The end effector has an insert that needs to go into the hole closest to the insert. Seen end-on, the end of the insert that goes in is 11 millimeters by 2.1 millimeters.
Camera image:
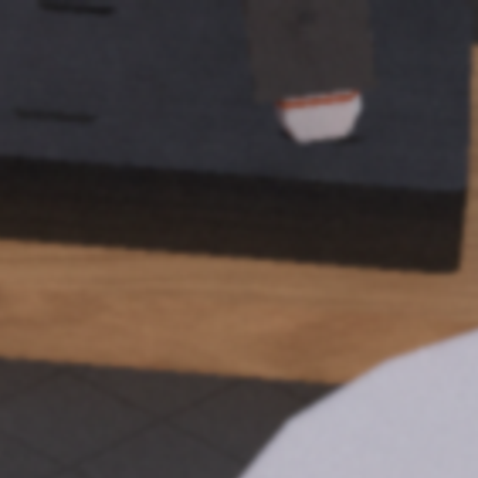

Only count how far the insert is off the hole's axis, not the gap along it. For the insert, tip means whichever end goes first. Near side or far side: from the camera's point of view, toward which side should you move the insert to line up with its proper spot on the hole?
Far side

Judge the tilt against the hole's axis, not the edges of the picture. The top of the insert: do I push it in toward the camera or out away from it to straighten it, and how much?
Out away from the camera, 5 degrees

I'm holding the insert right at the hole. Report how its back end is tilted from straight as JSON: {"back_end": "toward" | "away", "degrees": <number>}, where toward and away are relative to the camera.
{"back_end": "toward", "degrees": 5}

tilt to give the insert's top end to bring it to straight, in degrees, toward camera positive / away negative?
-5°

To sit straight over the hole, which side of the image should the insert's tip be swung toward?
Left

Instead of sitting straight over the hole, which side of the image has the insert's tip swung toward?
Right
